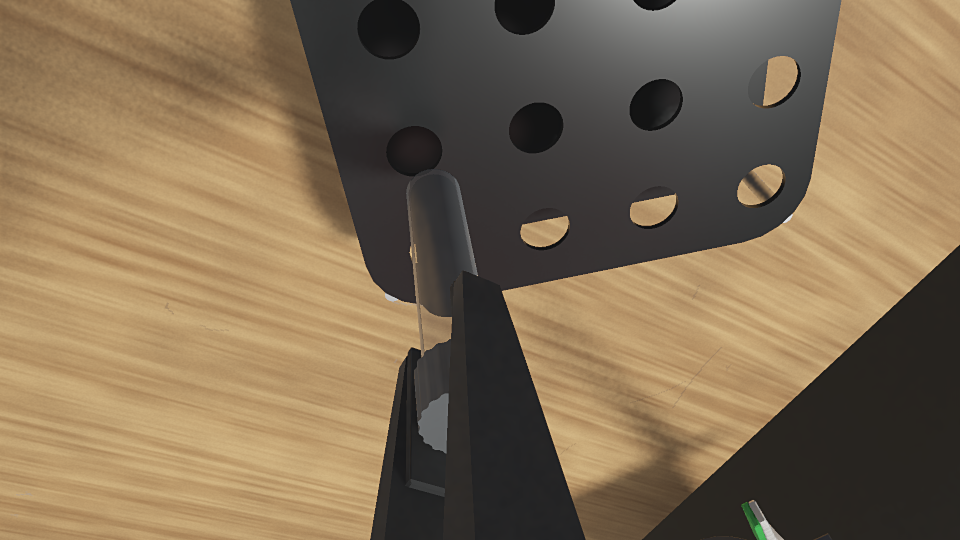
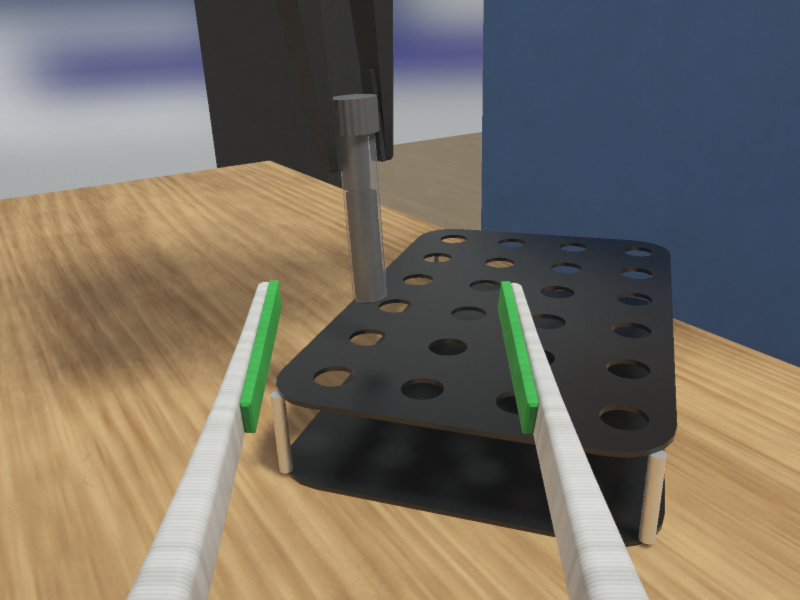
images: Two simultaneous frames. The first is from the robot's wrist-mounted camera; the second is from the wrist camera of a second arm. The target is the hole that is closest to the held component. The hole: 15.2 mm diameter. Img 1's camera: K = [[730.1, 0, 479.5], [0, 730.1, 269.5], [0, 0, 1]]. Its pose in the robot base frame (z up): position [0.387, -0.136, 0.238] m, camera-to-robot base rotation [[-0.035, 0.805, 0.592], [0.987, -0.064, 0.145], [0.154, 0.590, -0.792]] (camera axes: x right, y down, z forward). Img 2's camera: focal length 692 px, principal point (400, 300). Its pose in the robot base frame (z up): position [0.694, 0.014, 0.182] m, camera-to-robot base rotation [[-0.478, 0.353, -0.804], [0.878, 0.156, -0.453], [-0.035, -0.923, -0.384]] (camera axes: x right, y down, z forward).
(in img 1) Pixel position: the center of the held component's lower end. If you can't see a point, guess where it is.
(432, 190)
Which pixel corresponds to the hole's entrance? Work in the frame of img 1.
(414, 151)
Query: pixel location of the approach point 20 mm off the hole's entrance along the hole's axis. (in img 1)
(421, 188)
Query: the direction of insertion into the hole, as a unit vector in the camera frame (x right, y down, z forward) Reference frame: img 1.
[-0.15, -0.59, 0.79]
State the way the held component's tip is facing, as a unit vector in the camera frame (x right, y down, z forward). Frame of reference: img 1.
[-0.13, -0.60, 0.79]
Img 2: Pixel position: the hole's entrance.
(367, 337)
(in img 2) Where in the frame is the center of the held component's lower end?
(370, 297)
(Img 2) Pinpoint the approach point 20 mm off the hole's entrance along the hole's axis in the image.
(365, 291)
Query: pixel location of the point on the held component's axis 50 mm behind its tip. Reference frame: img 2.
(359, 171)
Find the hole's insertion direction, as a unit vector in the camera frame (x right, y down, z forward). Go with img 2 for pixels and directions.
[0.03, 0.92, 0.38]
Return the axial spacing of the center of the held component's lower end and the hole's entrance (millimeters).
18.5 mm
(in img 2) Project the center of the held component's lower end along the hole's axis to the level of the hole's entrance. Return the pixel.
(372, 340)
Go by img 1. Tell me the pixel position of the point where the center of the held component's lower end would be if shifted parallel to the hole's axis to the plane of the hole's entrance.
(425, 156)
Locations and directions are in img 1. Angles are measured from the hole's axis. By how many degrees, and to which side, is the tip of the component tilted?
2° to the right
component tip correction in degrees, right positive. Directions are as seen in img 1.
-2
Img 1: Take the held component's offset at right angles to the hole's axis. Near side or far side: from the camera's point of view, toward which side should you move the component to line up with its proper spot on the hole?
Near side
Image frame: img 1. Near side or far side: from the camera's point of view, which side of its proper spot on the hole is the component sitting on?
Far side
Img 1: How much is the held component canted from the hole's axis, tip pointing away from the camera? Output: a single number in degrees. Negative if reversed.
0
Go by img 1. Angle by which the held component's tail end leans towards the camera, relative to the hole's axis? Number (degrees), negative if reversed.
0
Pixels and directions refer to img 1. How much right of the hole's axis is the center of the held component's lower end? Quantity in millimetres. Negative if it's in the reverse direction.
2.8
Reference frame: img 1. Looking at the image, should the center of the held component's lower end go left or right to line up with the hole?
left
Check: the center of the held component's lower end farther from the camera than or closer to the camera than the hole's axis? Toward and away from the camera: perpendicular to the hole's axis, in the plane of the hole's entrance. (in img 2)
closer
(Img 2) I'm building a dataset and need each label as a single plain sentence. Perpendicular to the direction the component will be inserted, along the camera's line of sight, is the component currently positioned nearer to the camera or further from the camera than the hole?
It is positioned nearer to the camera.
